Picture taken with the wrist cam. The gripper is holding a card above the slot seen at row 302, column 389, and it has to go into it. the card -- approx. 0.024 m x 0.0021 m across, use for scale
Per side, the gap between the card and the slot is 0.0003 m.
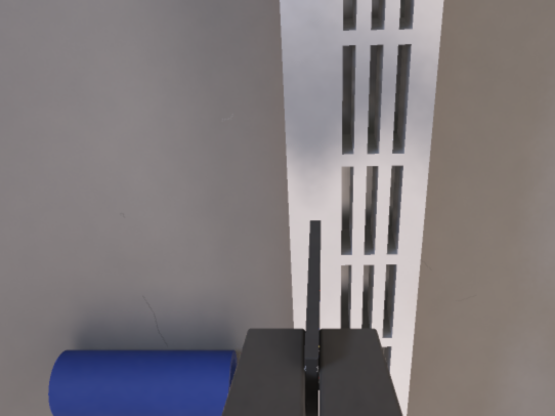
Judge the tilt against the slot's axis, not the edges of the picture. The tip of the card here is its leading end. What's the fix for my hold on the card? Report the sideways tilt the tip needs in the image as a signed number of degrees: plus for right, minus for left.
-3°
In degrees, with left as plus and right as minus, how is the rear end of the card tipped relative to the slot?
+3°
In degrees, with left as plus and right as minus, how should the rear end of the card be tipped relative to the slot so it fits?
-3°
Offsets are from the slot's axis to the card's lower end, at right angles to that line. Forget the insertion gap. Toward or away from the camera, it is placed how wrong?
Too much toward the camera
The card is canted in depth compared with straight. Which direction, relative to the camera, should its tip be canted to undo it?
Away from the camera
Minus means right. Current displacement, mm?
16.0 mm
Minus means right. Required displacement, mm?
-16.0 mm
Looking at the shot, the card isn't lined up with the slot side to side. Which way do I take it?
Right
